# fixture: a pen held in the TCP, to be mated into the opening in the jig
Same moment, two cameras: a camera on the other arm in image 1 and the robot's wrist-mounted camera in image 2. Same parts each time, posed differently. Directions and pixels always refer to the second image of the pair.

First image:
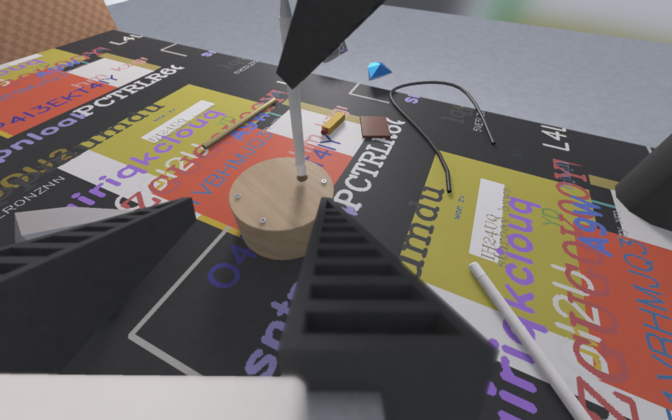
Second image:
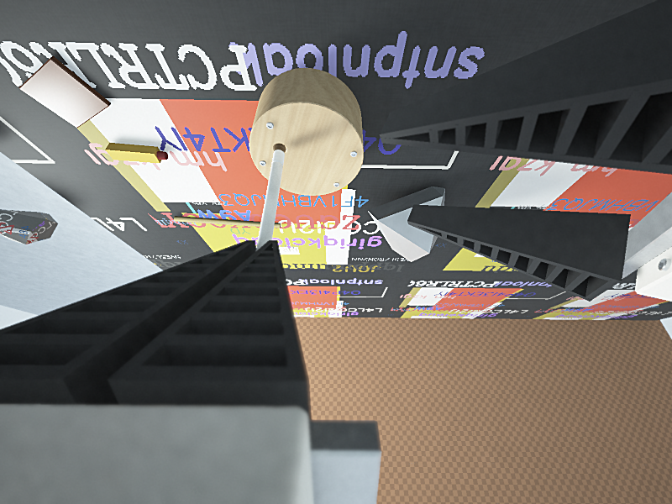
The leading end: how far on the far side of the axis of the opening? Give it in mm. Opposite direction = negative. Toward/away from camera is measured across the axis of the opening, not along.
0.0
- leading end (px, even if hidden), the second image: [279, 153]
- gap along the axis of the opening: 4.5 mm

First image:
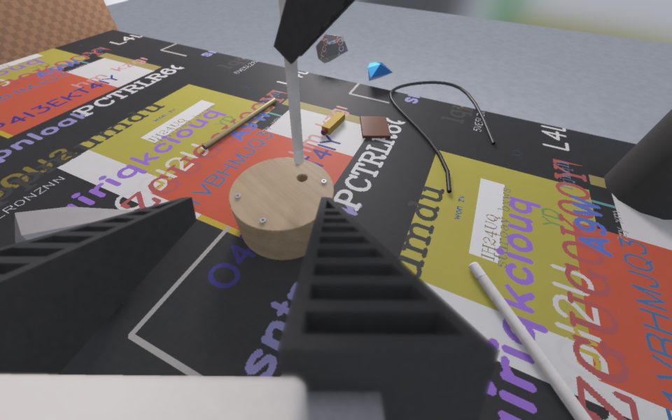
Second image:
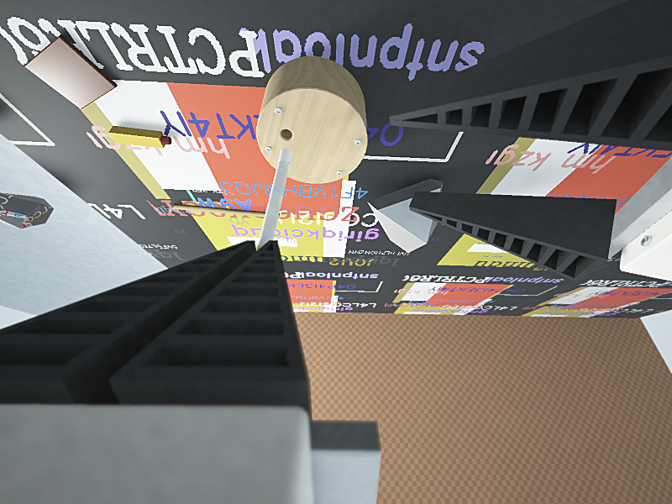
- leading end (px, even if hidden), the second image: [286, 151]
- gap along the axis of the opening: 18.2 mm

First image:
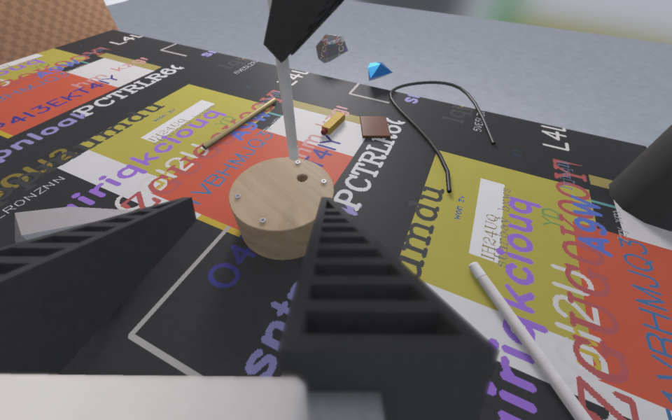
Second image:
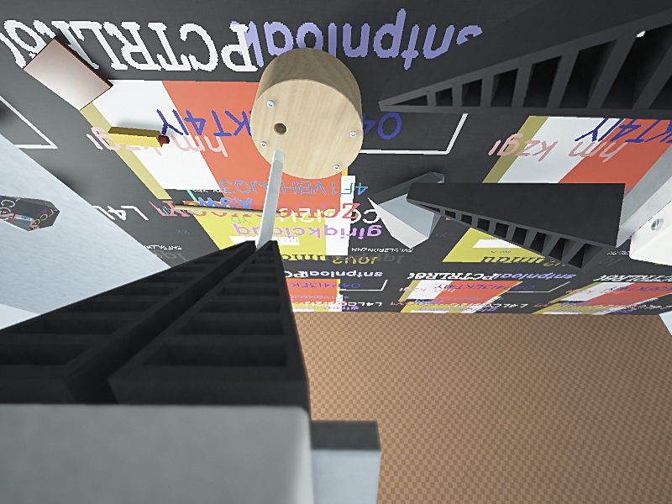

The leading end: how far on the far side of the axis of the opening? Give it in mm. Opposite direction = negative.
5.3
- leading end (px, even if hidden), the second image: [279, 153]
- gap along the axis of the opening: 19.5 mm

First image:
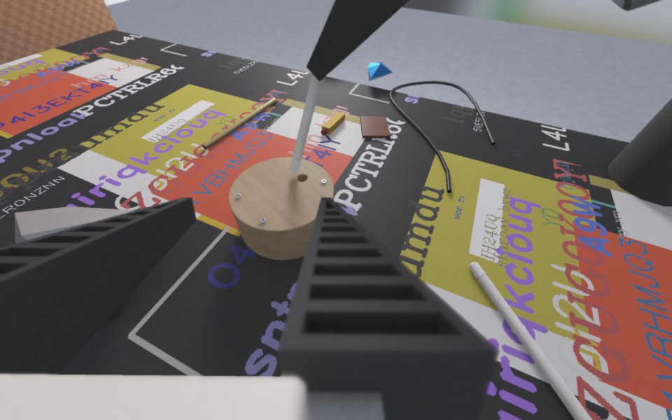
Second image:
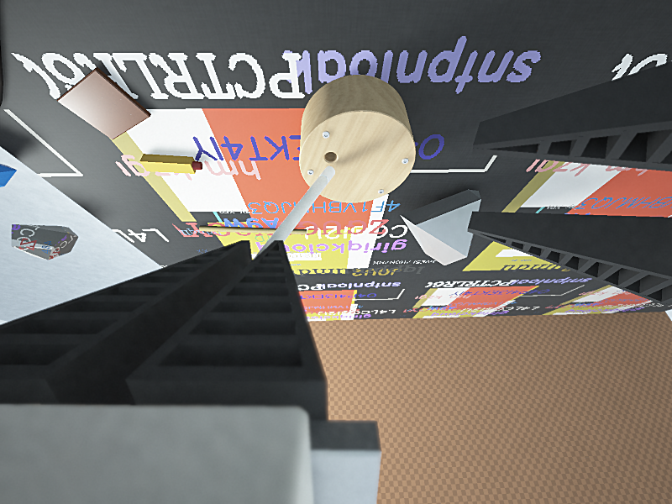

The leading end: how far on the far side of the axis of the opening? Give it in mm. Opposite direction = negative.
8.0
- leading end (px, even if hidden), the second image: [331, 170]
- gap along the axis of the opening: 3.9 mm

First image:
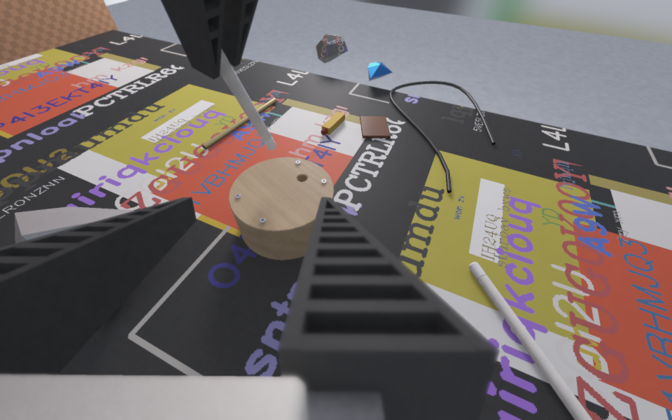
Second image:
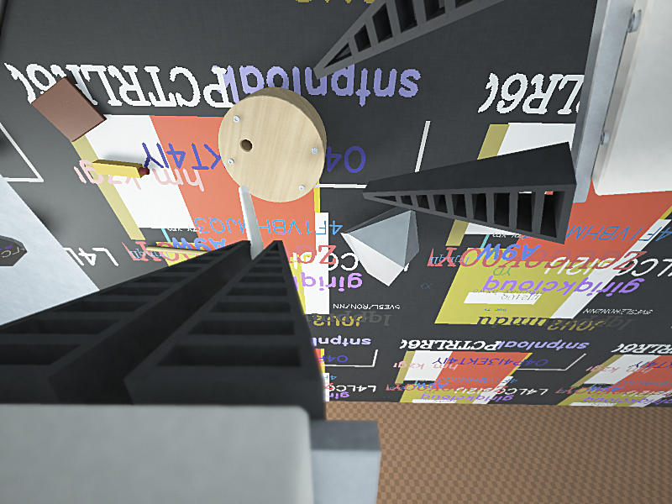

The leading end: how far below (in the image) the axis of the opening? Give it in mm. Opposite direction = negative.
27.3
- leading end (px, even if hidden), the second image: [243, 189]
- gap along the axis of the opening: 22.3 mm

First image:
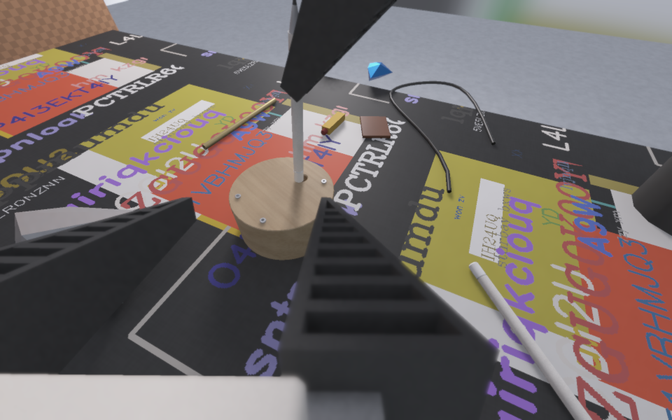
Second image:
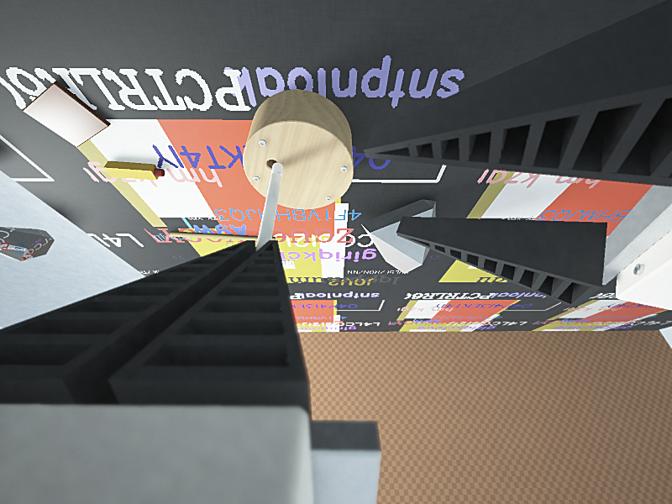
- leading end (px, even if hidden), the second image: [278, 166]
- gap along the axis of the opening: 0.4 mm
